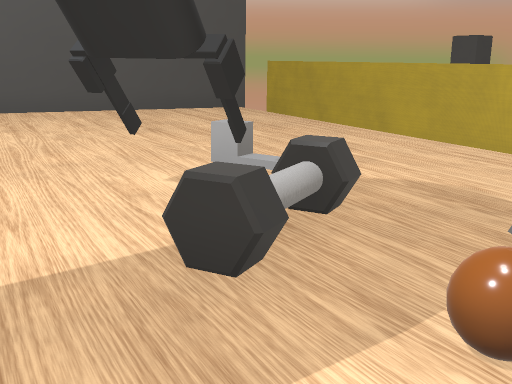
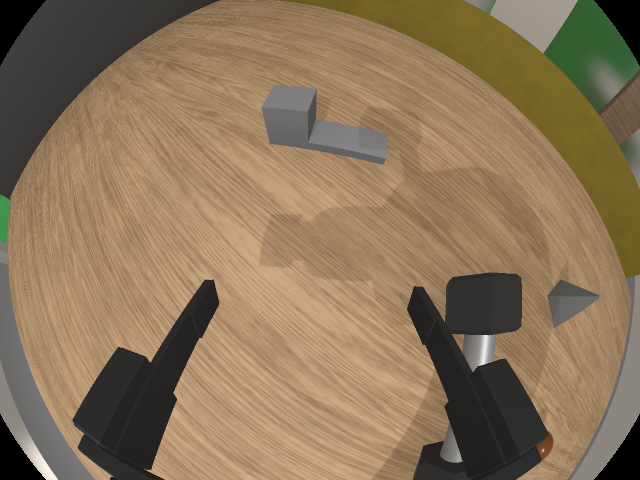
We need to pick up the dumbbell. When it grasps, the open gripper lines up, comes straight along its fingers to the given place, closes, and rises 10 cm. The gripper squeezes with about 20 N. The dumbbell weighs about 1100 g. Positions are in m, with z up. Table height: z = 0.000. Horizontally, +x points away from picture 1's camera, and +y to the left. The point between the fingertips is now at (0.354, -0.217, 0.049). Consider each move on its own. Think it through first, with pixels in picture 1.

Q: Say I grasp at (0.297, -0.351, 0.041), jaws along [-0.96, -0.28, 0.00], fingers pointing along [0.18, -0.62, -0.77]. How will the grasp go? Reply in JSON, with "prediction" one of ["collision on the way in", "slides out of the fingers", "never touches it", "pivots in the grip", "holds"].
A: Open fingertips: (332, 145) and (392, 167)
Their height above the table: 0.041 m
Way in: clear.
The fingers overlap it by 0.021 m from their tips.
They meet a corner or a slope.
That's too steep for friction to hold.
Answer: {"prediction": "slides out of the fingers"}

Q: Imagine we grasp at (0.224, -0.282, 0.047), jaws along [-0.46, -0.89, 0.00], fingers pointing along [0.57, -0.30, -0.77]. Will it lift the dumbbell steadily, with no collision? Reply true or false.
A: Open fingertips: (201, 157) and (343, 173)
Their height above the table: 0.047 m
Way in: clear.
Between the pads: nothing. They close 0.005 m short of it.
Answer: false

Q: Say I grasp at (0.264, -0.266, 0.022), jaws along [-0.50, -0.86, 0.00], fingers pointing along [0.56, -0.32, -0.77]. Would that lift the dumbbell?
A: Open fingertips: (185, 180) and (304, 198)
Their height above the table: 0.022 m
Way in: clear.
The fingers overlap it by 0.027 m from their tips.
Width at the pads: 0.023 m
Once gripped, the pads press on it head-on.
Weight: about 1100 g
Center of mass: (278, 191)
The pads can hold that.
Answer: Yes

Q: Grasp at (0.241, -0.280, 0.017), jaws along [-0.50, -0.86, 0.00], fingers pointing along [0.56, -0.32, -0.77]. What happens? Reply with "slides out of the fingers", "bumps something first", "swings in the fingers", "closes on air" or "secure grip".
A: Open fingertips: (203, 194) and (331, 215)
Their height above the table: 0.017 m
Way in: clear.
The fingers overlap it by 0.033 m from their tips.
Width at the pads: 0.024 m
Once gripped, the pads press on it head-on.
Weight: about 1100 g
Center of mass: (278, 191)
The pads can hold that.
Answer: secure grip

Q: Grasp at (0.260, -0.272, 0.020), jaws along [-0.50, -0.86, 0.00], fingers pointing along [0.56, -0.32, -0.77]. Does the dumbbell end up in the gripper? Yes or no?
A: Open fingertips: (194, 185) and (314, 204)
Their height above the table: 0.020 m
Way in: clear.
The fingers overlap it by 0.030 m from their tips.
Width at the pads: 0.023 m
Once gripped, the pads press on it head-on.
Weight: about 1100 g
Center of mass: (278, 191)
The pads can hold that.
Answer: Yes
